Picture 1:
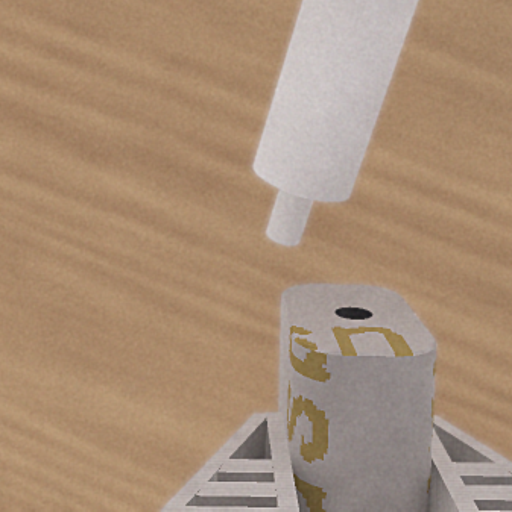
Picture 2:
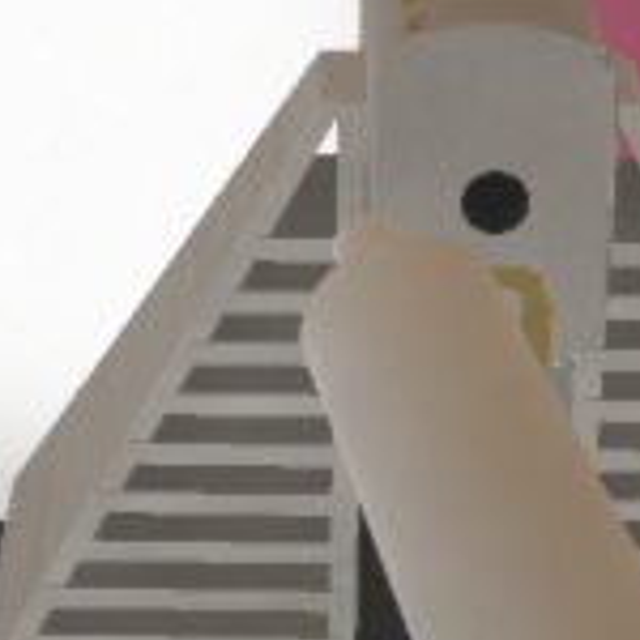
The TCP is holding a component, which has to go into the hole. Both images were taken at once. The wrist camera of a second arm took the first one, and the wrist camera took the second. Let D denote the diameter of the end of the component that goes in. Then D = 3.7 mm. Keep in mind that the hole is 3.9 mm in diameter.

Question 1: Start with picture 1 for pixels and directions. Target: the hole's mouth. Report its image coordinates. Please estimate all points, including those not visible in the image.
(353, 313)
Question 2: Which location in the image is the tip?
(282, 238)
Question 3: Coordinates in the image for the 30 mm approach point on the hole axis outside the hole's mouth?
(364, 23)
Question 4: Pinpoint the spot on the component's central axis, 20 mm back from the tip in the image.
(341, 56)
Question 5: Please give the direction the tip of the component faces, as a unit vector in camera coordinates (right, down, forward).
[-0.26, 0.92, 0.31]
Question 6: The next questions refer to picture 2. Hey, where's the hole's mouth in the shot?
(495, 202)
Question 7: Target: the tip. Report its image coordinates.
(365, 240)
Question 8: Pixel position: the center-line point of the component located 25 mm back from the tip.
(516, 575)
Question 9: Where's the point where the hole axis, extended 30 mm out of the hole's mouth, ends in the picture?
(548, 481)
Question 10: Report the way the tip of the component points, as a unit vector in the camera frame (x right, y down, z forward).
[-0.23, -0.47, 0.85]
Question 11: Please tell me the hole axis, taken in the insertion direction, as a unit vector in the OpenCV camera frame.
[0.01, -0.29, 0.96]
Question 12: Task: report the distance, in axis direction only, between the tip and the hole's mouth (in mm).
8 mm
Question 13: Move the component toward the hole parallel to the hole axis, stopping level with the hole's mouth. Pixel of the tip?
(363, 183)
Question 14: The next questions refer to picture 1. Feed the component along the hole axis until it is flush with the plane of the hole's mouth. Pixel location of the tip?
(280, 308)
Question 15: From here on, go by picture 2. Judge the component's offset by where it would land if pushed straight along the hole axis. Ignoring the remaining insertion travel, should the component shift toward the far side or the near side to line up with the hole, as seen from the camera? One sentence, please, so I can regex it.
It should shift toward the far side.
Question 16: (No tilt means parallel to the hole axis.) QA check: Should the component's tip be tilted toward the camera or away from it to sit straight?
The tip should be tilted 13° away from the camera.
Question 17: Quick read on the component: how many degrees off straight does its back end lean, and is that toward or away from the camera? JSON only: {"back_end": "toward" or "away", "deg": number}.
{"back_end": "away", "deg": 13}
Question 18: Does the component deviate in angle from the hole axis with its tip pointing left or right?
left
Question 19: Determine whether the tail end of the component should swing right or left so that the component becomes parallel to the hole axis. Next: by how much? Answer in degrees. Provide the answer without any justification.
left, 13°
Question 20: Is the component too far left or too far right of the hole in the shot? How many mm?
Left, 7 mm
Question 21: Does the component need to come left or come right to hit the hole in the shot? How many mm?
Right, 7 mm
